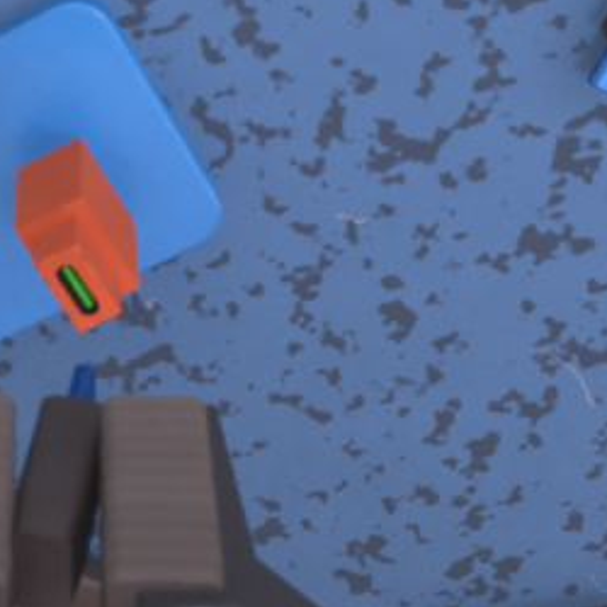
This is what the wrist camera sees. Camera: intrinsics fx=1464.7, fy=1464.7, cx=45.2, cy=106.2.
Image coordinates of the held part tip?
[85, 391]
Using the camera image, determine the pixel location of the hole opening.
[77, 290]
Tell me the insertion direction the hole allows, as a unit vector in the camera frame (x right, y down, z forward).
[0.01, -0.43, 0.90]
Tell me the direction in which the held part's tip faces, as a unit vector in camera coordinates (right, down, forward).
[0.19, -0.52, 0.84]
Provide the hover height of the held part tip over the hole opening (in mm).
32.1
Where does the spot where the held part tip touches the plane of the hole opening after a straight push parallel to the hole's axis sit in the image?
[82, 241]
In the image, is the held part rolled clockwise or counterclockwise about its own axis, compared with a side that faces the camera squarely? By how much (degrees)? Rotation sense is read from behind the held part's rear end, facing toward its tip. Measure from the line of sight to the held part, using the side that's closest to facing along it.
10° counterclockwise
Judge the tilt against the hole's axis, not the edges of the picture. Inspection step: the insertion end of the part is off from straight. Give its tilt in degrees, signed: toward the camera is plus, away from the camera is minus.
6°
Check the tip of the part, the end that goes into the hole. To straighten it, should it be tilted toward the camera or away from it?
Away from it
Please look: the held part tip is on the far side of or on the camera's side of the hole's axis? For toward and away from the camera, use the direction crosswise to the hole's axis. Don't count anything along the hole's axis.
Camera's side
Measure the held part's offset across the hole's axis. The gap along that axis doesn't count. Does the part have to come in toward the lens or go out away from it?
out
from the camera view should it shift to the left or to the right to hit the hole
to the left
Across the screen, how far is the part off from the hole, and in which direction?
0.7 mm to the right
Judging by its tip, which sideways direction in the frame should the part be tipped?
Left
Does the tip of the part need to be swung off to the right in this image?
No.
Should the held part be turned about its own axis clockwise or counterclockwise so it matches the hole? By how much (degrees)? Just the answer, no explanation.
31° counterclockwise
